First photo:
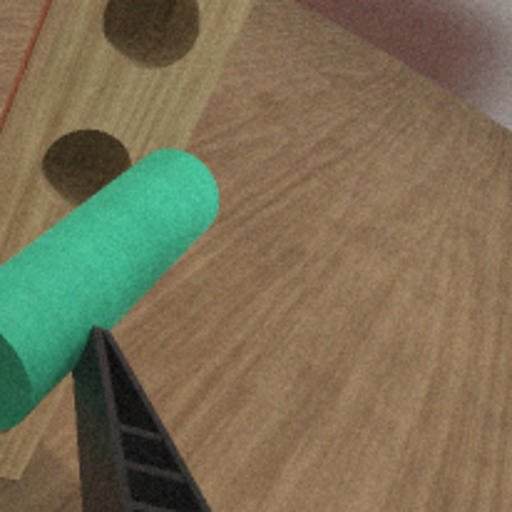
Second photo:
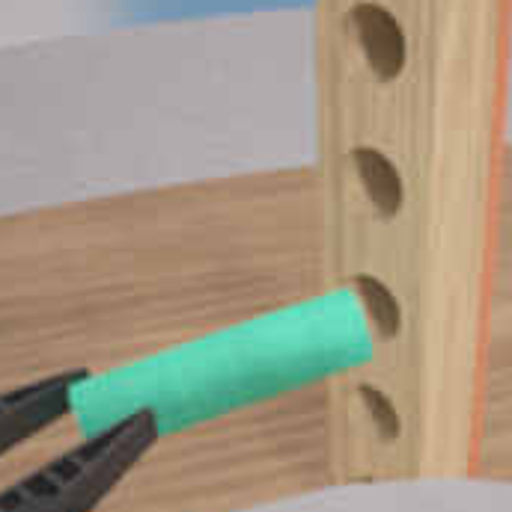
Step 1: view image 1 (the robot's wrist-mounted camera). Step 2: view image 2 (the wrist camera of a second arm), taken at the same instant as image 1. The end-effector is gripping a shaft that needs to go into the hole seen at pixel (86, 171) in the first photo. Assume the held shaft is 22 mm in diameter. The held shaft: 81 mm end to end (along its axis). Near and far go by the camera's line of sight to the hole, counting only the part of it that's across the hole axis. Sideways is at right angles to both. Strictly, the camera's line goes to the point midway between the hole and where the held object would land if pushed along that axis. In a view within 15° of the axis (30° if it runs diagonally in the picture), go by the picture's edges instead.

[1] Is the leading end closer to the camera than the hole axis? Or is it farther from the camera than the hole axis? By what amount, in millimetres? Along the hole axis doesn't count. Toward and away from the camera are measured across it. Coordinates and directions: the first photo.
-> closer, 0.4 mm
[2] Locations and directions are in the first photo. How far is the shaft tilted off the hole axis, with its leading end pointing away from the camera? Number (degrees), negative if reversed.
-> +13
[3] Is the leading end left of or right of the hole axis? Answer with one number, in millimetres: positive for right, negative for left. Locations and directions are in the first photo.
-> +19.2
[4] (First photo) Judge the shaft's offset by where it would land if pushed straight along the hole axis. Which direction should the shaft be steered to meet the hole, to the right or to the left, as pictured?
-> It should be steered to the left.
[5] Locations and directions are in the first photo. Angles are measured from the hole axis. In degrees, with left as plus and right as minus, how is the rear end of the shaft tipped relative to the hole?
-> +31°
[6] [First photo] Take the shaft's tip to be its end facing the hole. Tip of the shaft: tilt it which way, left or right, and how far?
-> 31° to the left
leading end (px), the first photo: (174, 193)
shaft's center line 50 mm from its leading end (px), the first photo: (68, 288)
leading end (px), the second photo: (358, 324)
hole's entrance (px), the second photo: (370, 308)
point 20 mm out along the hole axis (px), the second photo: (329, 335)
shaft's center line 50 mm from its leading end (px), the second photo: (189, 384)
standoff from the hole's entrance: 24.6 mm
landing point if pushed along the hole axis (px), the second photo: (409, 289)
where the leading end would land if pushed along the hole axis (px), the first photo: (158, 150)
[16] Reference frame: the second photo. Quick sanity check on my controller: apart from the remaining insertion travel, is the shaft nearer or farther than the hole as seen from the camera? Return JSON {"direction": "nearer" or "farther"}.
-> {"direction": "nearer"}
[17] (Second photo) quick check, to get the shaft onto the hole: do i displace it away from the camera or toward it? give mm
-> away from the camera, 19.1 mm
